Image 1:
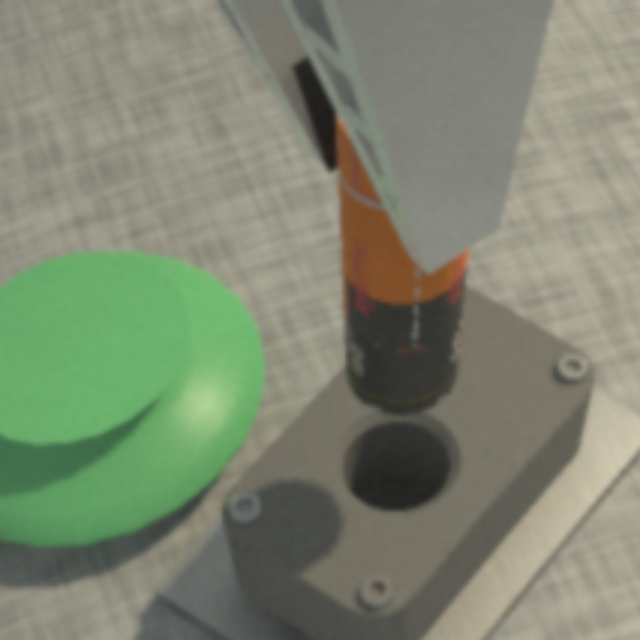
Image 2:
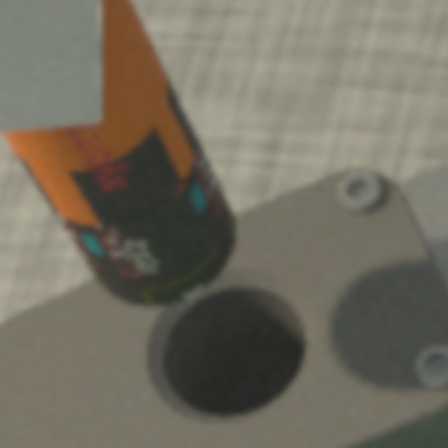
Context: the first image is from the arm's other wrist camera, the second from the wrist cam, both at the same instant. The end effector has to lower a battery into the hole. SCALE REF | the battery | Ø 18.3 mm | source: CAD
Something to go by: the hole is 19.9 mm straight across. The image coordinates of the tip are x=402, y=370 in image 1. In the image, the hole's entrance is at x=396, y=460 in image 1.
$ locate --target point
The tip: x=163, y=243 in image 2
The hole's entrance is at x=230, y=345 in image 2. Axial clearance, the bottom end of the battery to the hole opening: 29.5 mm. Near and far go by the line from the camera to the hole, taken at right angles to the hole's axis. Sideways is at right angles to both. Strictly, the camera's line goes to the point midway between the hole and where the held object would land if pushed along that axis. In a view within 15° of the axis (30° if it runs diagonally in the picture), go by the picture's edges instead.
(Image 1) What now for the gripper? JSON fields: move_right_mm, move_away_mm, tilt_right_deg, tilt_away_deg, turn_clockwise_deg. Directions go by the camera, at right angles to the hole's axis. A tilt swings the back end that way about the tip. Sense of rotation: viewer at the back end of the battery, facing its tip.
{"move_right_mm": -1.0, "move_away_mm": 0.1, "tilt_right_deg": 0, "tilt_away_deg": 2, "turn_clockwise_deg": 0}
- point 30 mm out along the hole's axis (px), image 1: x=396, y=368
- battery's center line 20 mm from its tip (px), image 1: x=403, y=302
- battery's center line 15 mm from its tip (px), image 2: x=129, y=181
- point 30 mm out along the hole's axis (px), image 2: x=168, y=245
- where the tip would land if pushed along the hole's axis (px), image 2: x=225, y=341
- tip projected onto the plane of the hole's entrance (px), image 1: x=401, y=461
